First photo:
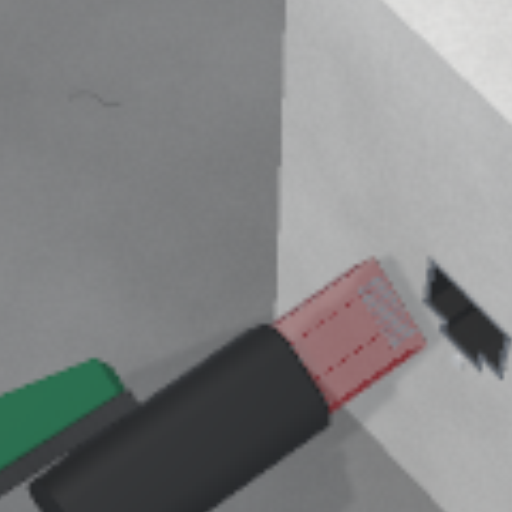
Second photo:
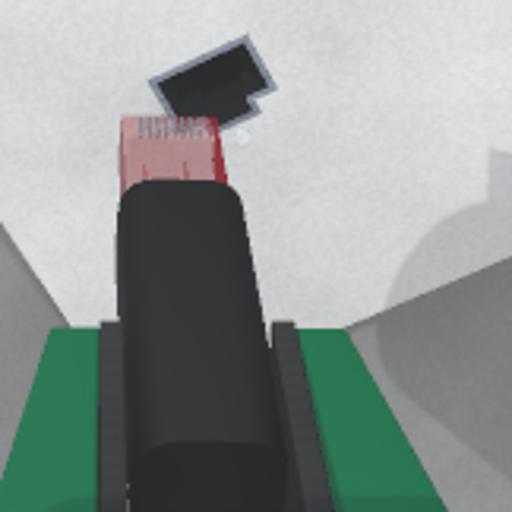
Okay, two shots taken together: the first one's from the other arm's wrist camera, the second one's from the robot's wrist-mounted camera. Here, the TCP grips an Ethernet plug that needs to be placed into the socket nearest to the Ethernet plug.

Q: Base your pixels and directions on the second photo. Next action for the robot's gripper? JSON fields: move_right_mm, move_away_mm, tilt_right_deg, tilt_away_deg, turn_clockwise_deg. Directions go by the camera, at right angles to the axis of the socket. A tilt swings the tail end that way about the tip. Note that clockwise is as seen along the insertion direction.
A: {"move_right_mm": 6.6, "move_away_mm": -2.9, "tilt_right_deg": 0, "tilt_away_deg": -5, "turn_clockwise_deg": -31}
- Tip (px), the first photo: (392, 303)
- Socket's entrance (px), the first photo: (466, 319)
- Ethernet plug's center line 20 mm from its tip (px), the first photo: (255, 400)
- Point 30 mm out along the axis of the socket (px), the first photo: (264, 462)
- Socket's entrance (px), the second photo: (212, 84)
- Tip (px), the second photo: (167, 136)
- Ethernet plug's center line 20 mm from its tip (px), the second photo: (181, 263)
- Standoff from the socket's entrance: 5.0 mm
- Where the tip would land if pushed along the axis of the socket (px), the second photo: (164, 112)
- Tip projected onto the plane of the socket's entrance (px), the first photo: (425, 281)

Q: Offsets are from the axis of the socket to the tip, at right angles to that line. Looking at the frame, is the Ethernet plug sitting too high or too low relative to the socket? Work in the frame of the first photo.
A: Too high

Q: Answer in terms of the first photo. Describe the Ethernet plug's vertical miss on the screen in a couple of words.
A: Too far up
